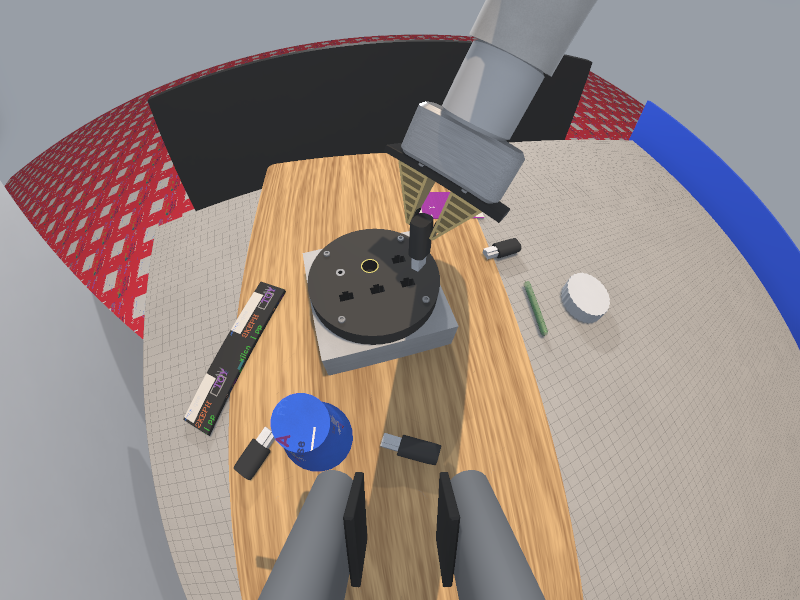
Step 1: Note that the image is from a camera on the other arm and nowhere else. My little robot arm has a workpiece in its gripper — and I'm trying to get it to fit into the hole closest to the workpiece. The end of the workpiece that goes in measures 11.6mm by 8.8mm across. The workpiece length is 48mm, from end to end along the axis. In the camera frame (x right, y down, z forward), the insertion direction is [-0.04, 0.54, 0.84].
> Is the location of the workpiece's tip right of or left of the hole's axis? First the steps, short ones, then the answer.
Tip at x=418, y=266, hole at x=407, y=282
Gap along the axis ≈ 20.0 mm
Pushed straight in, it lands at x=416, y=280
Its miss has a component of 8.5 px right
Scale that way ≈ 1.15 px/mm
Offset = 8.5 / 1.15 = 7.4 mm
=> Right

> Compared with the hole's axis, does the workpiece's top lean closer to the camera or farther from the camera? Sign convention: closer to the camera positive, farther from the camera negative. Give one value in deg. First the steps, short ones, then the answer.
If it were straight, the workpiece would be seen about 39° from end-on
It's seen about 45° from end-on
Its top leans 45 - 39 = 6° farther from the camera, so its tip points closer to the camera
=> -6

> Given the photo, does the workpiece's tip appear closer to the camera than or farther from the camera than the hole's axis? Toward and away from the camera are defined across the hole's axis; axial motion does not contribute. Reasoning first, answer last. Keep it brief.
Tip at x=418, y=266, hole at x=407, y=282
Gap along the axis ≈ 20.0 mm
Pushed straight in, it lands at x=416, y=280
Its miss has a component of 3.6 px farther from the camera
Scale that way ≈ 0.92 px/mm
Offset = 3.6 / 0.92 = 3.9 mm
=> Farther

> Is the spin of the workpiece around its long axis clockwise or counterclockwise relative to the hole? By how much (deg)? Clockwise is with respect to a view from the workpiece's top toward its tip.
Counterclockwise, 38°

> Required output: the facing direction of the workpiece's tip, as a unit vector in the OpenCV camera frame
[-0.02, 0.62, 0.78]

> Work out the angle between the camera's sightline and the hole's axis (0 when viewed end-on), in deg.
36°

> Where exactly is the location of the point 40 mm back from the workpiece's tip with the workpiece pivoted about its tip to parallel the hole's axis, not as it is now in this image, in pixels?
x=423, y=232

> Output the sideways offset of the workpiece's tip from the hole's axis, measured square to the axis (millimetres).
8.4 mm
